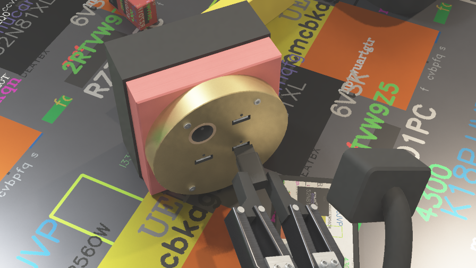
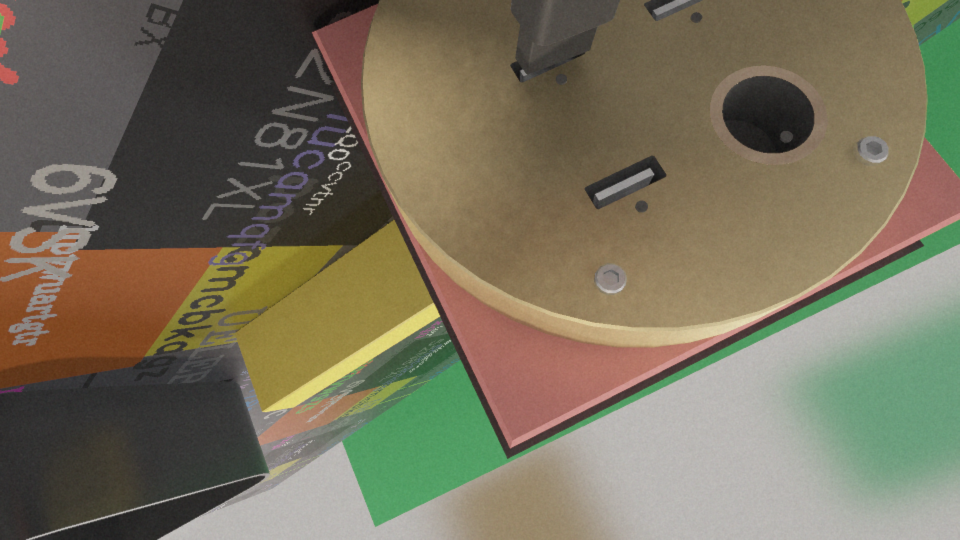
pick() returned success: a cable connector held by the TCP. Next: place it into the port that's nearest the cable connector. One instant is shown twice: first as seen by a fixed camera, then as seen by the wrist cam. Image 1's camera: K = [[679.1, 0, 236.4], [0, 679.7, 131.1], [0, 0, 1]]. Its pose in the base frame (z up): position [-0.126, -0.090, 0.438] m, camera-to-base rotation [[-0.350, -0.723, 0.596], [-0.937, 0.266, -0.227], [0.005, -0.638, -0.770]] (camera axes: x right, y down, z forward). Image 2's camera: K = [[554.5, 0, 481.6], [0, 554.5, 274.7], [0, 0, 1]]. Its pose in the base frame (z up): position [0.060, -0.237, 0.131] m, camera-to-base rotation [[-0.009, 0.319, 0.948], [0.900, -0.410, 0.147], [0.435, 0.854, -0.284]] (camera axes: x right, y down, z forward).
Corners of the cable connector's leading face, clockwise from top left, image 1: [233, 148], [252, 143], [252, 147], [233, 152]
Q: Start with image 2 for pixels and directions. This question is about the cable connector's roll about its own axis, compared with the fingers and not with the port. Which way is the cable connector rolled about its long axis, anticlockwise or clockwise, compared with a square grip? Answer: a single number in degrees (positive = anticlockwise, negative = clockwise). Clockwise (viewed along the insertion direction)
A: 28
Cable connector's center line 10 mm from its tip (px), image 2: [563, 7]
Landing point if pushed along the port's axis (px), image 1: [241, 144]
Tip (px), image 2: [552, 54]
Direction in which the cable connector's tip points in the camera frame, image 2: [-0.06, 0.37, 0.93]
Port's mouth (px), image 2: [547, 58]
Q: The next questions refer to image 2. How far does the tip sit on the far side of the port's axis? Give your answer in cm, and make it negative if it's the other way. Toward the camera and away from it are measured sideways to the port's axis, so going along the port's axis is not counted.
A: -0.14
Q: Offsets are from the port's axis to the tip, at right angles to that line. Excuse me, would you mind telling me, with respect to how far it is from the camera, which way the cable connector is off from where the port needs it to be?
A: Too near the camera
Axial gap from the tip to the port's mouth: 0.30 cm
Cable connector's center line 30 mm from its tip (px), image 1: [256, 183]
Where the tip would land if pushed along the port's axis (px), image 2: [551, 65]
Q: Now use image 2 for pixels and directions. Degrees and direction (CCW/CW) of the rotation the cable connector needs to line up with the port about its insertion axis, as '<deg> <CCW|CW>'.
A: 2 CW
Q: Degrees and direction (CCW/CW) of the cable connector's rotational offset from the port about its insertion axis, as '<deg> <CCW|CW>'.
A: 2 CCW
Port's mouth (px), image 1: [240, 146]
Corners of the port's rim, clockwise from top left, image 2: [509, 64], [574, 34], [586, 53], [520, 83]
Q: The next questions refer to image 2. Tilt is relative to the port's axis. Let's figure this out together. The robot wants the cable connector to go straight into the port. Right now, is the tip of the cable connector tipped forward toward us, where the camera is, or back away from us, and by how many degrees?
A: Forward toward us, 6 degrees.
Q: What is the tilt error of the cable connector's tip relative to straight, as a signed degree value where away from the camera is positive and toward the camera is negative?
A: -6°
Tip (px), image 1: [242, 147]
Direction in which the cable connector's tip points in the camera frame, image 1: [-0.29, -0.76, 0.59]
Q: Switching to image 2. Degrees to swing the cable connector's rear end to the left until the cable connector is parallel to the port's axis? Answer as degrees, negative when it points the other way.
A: 6
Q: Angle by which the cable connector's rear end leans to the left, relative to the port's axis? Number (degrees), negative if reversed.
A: -6
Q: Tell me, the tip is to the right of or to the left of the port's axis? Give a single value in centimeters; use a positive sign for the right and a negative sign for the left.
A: 0.08
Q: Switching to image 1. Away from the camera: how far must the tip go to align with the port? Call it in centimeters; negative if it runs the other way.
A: 0.15
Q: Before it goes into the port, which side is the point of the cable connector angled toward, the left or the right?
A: It's angled toward the right.
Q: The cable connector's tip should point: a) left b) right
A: a
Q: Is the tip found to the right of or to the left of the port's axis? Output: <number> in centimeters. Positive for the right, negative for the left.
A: 0.06
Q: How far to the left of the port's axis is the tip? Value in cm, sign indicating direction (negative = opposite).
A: -0.06
